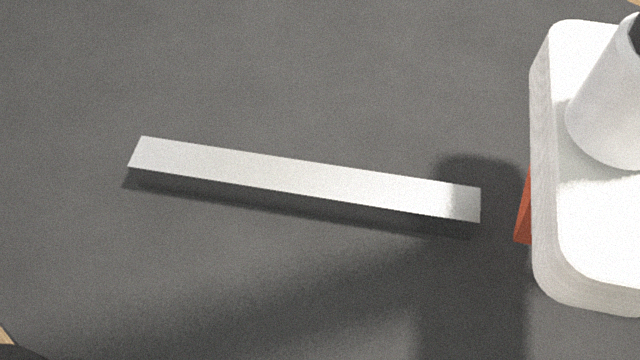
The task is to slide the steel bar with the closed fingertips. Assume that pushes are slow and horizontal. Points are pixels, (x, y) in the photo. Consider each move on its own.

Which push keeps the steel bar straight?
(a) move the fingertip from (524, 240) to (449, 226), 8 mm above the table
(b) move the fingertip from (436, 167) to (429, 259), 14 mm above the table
(a)

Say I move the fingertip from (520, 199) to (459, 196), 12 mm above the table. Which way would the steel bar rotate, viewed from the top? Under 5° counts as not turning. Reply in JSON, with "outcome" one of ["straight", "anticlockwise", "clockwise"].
{"outcome": "straight"}

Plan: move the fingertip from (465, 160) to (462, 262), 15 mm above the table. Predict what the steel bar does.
It slides, and turns clockwise by about 20° (seen from above).
